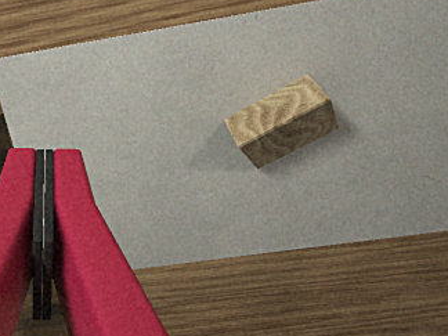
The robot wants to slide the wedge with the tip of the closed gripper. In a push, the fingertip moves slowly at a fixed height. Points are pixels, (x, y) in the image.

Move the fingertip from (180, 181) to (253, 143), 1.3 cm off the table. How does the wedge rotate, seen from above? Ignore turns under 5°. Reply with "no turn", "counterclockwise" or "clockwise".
no turn
